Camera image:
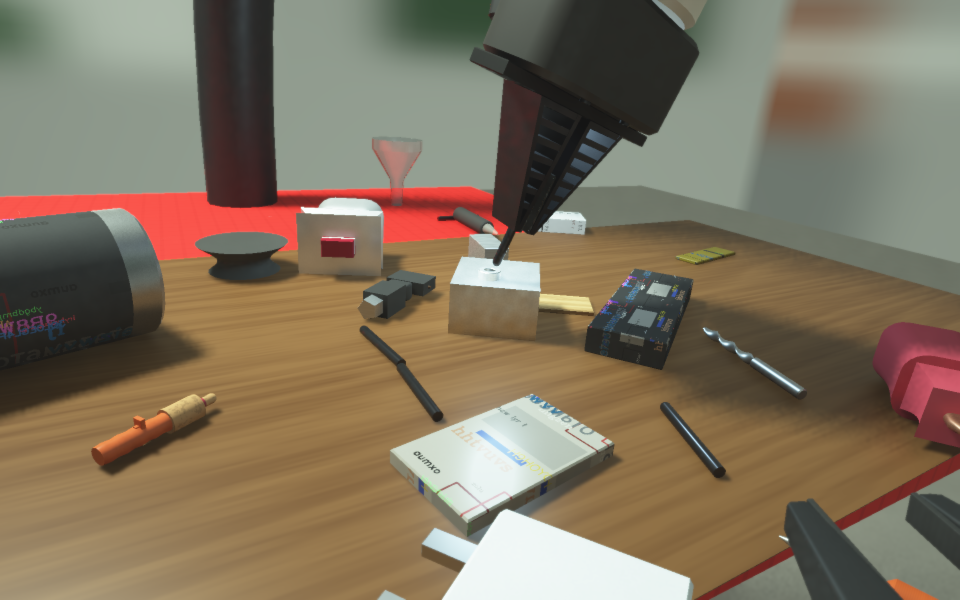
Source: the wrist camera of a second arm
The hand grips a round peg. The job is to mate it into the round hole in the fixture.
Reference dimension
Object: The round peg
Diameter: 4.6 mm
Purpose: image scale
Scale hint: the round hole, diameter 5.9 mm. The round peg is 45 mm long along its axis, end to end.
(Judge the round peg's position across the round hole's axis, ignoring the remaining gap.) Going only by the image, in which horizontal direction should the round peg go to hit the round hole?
Leftward
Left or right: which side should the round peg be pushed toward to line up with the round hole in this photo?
left
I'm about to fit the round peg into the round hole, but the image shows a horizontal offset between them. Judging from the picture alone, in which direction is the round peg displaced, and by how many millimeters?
Right, 2.5 mm.
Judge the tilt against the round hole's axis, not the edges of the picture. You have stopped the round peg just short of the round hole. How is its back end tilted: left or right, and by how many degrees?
Right, 20°
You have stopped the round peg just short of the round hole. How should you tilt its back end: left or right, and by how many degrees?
Left, 20°
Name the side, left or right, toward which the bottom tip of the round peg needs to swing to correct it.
right
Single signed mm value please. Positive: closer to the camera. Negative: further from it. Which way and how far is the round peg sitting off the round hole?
3.4
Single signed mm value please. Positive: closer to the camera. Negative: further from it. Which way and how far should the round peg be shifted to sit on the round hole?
-3.4
